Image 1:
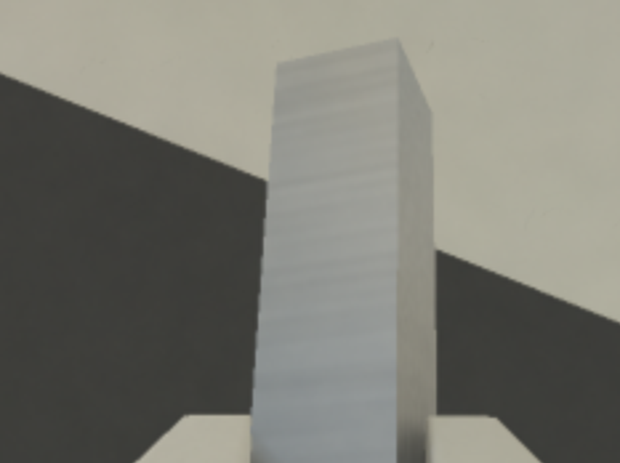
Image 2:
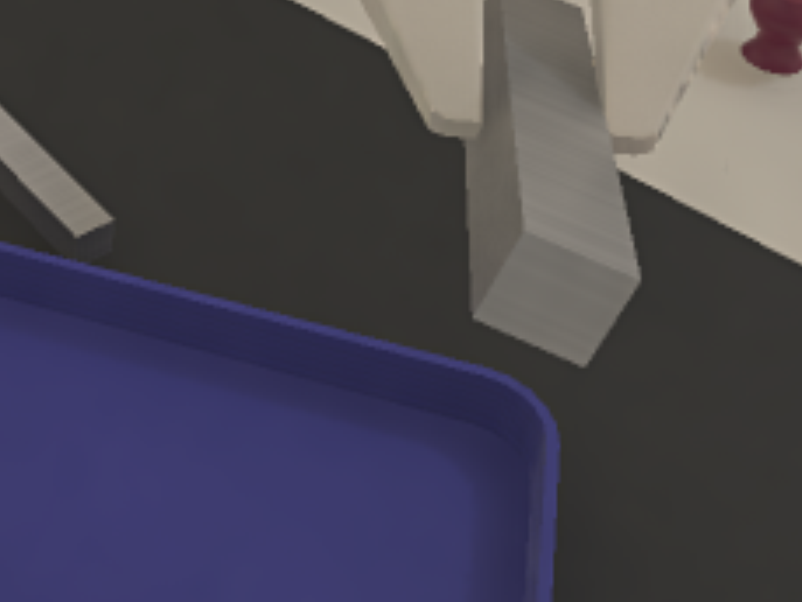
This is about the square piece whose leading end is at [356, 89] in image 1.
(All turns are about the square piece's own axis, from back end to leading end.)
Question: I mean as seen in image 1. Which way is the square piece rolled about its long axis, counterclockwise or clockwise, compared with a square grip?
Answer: counterclockwise
